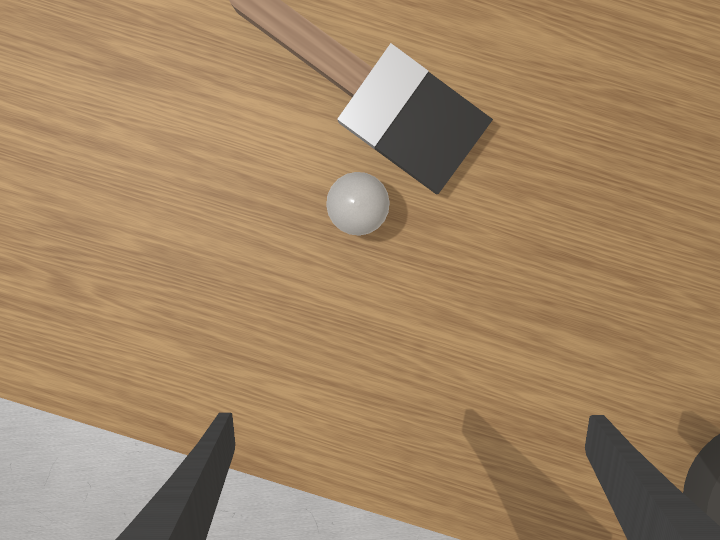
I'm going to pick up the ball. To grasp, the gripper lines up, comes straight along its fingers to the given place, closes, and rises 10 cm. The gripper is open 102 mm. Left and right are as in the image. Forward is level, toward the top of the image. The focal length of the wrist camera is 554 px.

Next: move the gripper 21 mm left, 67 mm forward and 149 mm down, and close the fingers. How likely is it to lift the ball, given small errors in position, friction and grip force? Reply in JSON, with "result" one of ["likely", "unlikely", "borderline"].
{"result": "borderline"}
